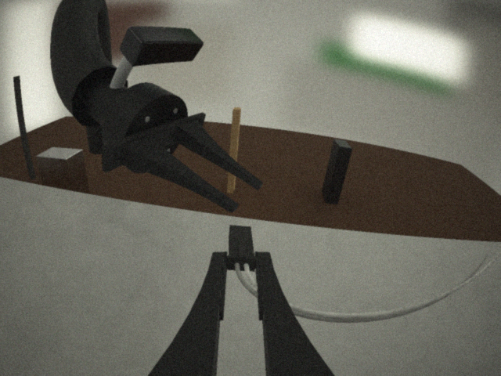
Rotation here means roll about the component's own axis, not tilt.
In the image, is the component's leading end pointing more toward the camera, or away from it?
Away
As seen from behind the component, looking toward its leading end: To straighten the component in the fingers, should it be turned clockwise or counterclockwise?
Counterclockwise
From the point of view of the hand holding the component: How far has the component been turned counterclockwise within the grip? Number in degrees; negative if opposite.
-6
